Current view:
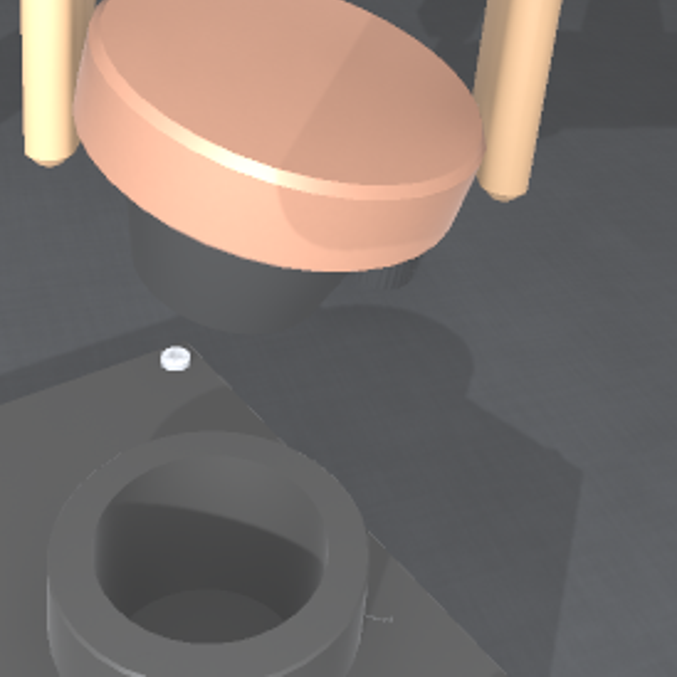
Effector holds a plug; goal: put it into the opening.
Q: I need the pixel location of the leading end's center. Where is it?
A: (229, 260)

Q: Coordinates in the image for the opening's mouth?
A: (212, 539)

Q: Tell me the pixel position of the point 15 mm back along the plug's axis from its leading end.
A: (261, 166)

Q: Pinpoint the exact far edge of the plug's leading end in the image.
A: (235, 202)

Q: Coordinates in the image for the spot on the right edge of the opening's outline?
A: (328, 542)

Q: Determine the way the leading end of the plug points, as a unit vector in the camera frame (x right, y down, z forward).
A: [-0.30, 0.83, 0.47]

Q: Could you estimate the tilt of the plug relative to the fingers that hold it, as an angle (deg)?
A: 15

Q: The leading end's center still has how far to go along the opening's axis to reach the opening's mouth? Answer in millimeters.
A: 46.2 mm

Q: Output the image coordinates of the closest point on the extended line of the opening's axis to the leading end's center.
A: (229, 259)

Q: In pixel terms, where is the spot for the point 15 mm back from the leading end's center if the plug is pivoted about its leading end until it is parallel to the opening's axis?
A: (235, 152)

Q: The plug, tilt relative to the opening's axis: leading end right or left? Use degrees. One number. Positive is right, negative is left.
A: -12

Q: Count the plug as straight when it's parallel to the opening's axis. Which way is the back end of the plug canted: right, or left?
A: It's canted right.

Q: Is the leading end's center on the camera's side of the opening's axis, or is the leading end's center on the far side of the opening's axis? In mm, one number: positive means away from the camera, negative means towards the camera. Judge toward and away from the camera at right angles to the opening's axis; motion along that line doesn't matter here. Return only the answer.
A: -0.2

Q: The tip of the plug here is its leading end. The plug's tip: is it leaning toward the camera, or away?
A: away

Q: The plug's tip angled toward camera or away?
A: away
